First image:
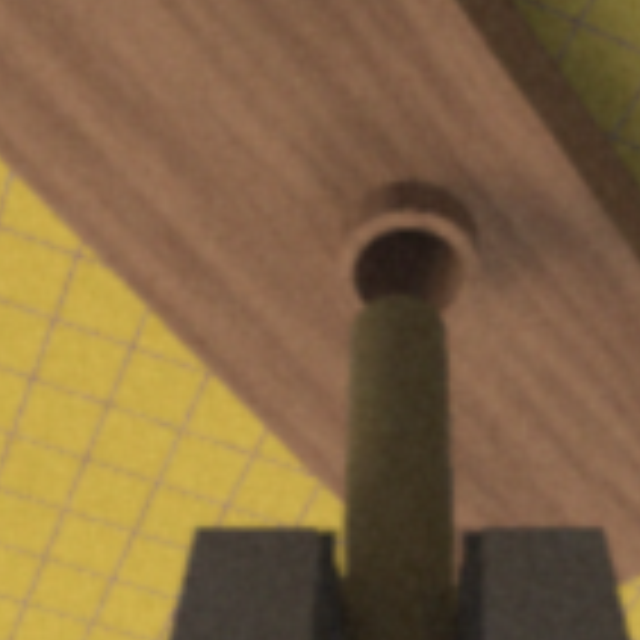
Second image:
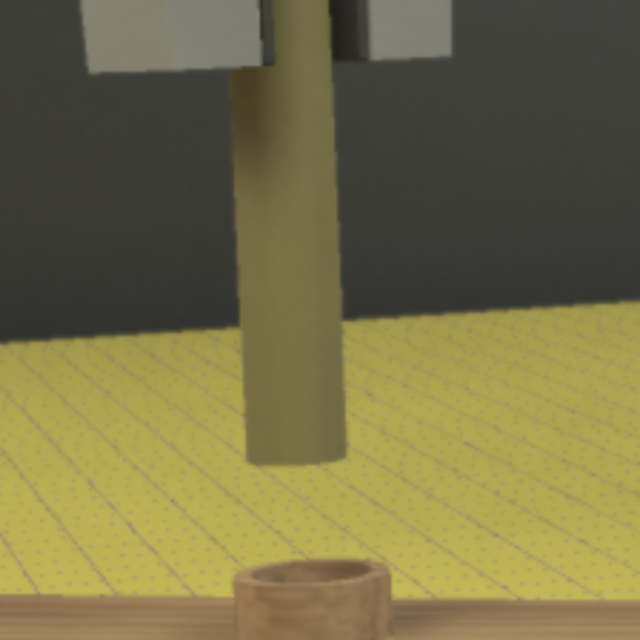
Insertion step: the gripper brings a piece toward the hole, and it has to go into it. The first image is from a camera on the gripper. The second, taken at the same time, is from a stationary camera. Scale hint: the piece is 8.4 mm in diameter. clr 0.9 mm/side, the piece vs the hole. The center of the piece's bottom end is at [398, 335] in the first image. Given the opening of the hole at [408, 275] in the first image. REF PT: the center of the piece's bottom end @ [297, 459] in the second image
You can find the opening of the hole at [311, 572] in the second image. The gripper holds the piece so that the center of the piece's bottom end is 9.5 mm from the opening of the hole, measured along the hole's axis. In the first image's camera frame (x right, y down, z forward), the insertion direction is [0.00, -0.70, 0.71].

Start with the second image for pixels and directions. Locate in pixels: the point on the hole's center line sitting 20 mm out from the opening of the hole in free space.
[301, 332]

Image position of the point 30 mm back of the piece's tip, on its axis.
[281, 96]

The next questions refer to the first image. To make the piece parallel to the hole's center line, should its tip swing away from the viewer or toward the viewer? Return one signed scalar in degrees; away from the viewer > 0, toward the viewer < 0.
0

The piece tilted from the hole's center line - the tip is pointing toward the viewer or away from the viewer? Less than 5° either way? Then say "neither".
neither

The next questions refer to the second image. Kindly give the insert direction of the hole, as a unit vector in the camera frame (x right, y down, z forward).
[0.04, 1.00, 0.04]

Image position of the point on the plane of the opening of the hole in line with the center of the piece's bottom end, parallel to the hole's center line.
[302, 573]

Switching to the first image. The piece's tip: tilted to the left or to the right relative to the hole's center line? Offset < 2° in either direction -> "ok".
ok

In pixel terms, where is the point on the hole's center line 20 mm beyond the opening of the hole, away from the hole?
[409, 413]

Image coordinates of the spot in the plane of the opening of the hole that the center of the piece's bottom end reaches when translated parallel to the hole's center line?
[398, 273]

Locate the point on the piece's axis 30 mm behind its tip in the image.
[399, 578]

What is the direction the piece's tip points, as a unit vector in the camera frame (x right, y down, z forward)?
[0.00, -0.70, 0.71]

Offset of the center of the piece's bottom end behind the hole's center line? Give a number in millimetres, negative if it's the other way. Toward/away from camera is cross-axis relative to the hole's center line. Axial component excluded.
-0.2

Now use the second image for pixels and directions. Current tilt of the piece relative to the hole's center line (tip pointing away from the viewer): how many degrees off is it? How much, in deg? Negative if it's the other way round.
0
